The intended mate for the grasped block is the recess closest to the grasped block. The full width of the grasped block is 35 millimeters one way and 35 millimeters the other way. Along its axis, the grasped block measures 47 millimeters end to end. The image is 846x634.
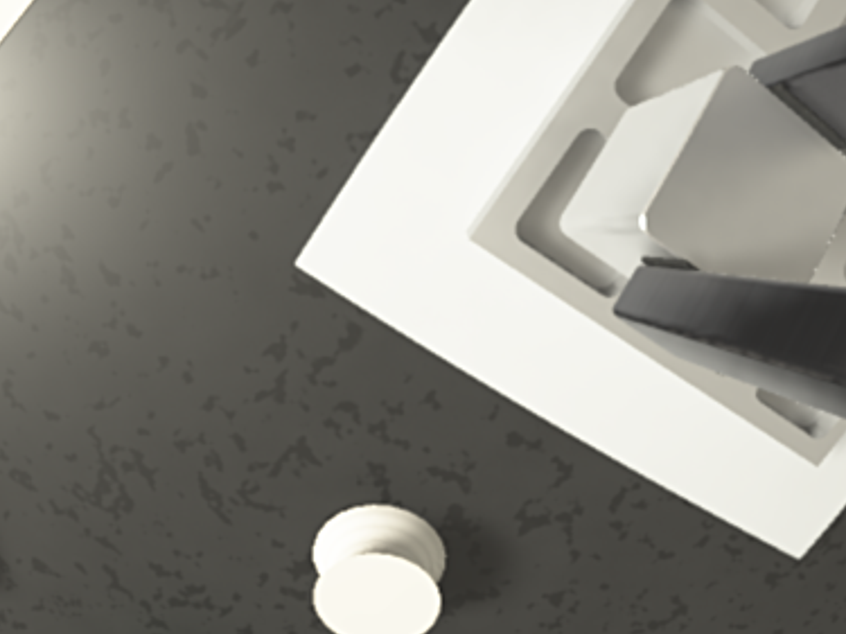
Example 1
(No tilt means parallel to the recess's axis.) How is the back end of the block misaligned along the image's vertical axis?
Tilted up
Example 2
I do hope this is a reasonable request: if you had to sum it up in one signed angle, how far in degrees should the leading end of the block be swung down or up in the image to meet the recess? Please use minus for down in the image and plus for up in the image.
+12°
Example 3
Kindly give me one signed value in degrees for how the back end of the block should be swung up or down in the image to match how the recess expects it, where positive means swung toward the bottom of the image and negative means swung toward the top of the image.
+12°
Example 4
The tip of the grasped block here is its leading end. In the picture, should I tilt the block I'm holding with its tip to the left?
No
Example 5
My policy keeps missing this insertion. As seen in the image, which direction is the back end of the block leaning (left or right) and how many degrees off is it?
Right, 6 degrees
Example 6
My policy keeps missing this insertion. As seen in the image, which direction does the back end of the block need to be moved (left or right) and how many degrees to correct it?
Left, 6 degrees
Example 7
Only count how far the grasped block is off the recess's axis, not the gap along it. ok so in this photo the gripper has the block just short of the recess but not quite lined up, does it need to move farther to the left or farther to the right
farther to the left
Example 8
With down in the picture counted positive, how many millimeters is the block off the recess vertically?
-9.4 mm
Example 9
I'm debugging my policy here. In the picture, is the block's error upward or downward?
Upward
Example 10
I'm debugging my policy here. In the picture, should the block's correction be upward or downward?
Downward
